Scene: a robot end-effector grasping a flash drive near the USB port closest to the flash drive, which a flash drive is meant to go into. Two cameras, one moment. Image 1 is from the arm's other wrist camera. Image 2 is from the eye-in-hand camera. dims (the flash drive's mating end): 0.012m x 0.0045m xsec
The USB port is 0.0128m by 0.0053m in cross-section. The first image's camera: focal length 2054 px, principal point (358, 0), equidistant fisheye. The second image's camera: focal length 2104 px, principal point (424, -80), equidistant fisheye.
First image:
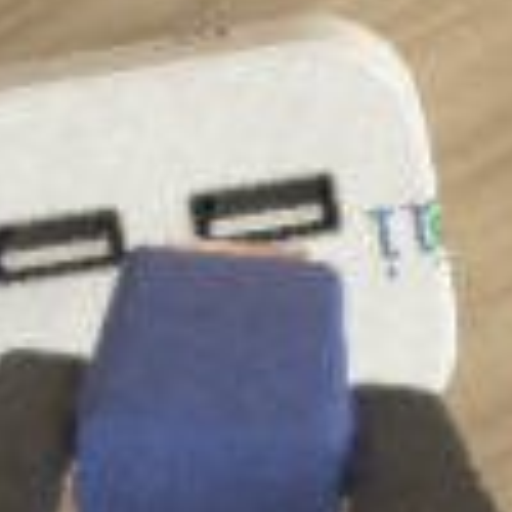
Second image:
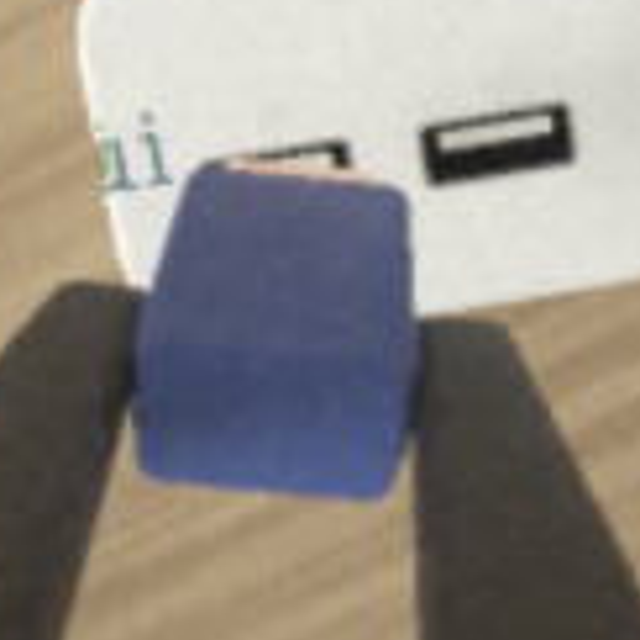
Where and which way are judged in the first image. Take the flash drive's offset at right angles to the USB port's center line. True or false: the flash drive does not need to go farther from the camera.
True
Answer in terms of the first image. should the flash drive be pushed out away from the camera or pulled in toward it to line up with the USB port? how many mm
pulled in toward the camera, 2.3 mm
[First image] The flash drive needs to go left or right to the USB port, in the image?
Right
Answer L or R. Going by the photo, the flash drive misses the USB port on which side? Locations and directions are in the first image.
L
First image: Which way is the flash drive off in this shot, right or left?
It's off to the left.
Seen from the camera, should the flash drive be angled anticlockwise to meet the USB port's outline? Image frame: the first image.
Yes
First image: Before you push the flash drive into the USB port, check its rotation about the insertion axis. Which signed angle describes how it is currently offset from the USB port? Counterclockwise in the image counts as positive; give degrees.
-15.2°
